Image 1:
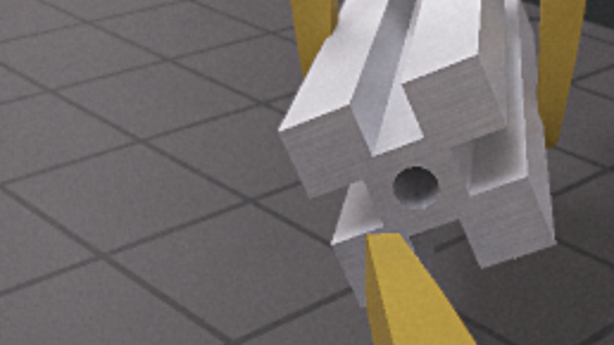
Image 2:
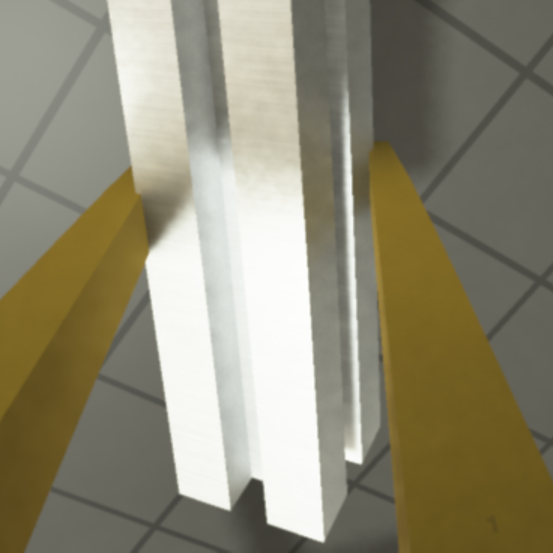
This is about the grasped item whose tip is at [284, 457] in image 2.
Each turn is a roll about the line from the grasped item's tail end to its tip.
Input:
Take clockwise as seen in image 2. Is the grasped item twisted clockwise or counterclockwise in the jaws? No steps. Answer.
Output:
Clockwise
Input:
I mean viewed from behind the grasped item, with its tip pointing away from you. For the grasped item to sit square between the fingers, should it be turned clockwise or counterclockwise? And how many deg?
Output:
22° counterclockwise
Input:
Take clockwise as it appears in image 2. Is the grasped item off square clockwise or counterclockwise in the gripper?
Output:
Clockwise
